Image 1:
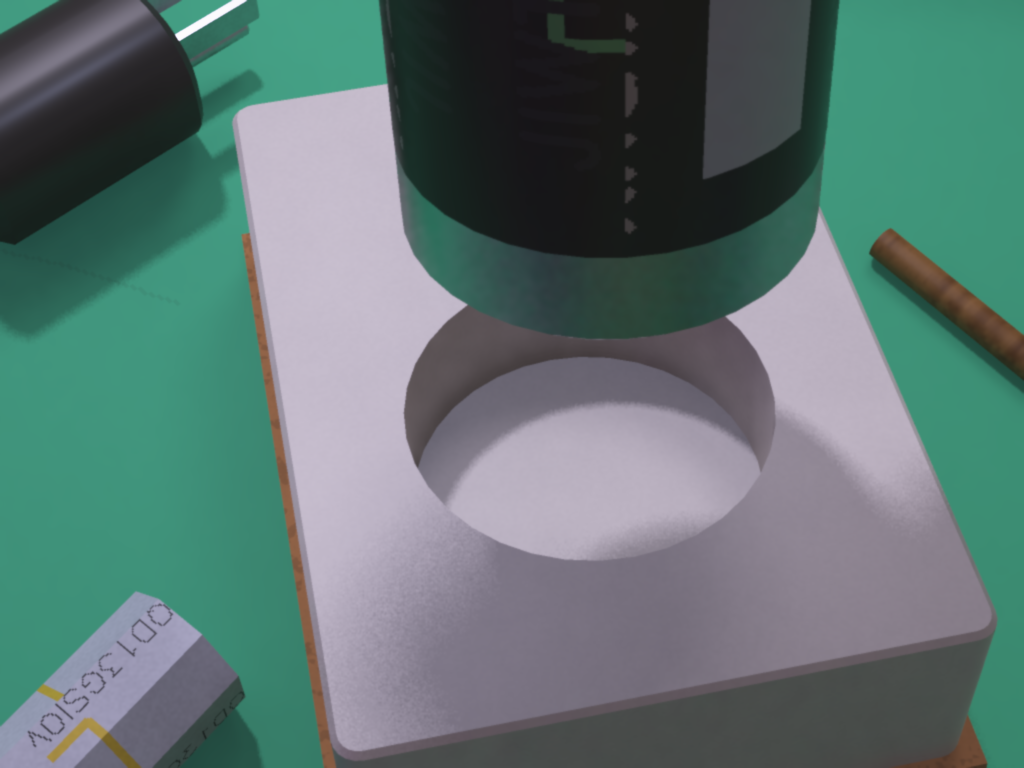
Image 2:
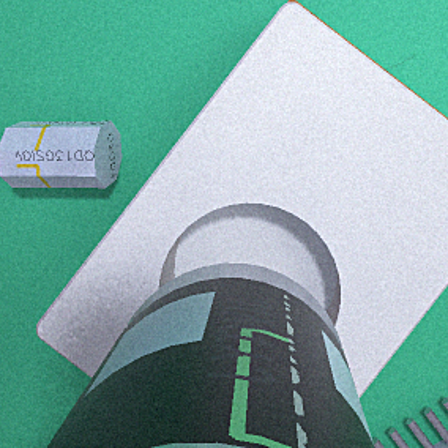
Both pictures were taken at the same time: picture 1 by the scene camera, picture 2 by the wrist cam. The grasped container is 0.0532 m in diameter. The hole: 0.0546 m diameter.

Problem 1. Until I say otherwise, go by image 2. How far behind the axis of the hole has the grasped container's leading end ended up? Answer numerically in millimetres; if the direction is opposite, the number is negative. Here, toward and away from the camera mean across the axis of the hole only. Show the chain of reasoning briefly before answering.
Image 2: leading end at (230, 379), hole at (249, 293)
Image 1: leading end at (608, 209), hole at (589, 405)
Let g be the gap along the axis, d the offset away from image 2's camera, and s the offset to the right in image 2
s ≈ 0.7 mm
In image 2 it looks 18.6 mm out along the axis: 0.37 g + 0.93 d = 18.6
In image 1 it looks 25.3 mm out along the axis: 0.62 g - 0.63 d + 0.46 s = 25.3
Solving: g = 43.2 mm, d = 2.8 mm
Answer: 2.8

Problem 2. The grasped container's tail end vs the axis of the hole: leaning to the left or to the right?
right

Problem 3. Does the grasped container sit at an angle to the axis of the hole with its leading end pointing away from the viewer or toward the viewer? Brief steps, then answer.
If it were straight, the grasped container would be seen about 29° from end-on
It's seen about 23° from end-on
Its tail end leans 29 - 23 = 6° toward the viewer, so its leading end points away from the viewer
Answer: away
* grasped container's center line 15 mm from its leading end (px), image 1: (608, 114)
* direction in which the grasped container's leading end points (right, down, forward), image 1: [0.04, 0.71, 0.70]
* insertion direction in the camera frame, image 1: [0.03, 0.63, 0.77]
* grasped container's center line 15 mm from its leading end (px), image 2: (225, 411)
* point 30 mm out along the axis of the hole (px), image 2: (237, 340)
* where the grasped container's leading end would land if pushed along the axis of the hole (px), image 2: (249, 303)
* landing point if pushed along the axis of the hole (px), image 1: (604, 416)

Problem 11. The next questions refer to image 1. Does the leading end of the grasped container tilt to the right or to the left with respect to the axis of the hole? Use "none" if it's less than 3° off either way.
none

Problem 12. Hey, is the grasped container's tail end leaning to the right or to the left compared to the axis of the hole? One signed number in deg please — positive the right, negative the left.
-1

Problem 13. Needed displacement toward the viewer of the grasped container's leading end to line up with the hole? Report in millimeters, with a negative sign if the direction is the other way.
-1.9

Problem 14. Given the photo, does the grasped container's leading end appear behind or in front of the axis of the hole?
in front
